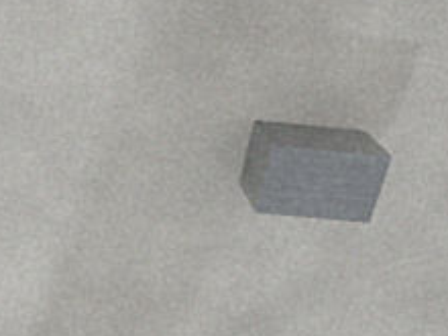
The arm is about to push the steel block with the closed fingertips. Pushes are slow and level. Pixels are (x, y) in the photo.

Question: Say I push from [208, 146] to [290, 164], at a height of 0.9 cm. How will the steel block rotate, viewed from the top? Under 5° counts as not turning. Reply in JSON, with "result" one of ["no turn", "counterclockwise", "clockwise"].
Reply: {"result": "no turn"}
